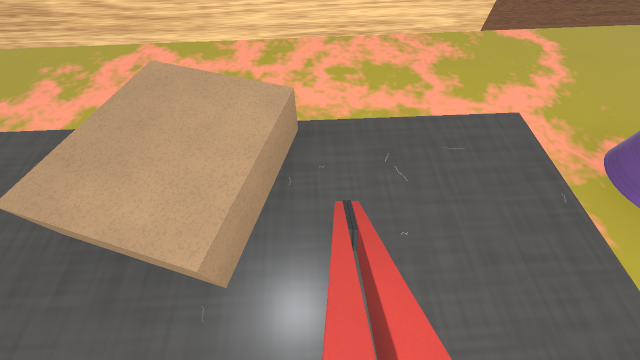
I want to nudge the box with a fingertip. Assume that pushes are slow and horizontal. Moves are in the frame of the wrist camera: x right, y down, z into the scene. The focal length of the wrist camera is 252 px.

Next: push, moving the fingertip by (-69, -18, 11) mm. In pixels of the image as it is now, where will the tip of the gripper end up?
(227, 175)

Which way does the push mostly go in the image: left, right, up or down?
left

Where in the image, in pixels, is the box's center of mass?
(183, 158)

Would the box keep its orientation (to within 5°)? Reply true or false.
true

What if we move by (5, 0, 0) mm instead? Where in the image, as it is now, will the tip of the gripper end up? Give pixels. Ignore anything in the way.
(355, 208)

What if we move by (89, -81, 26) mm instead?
(480, 78)
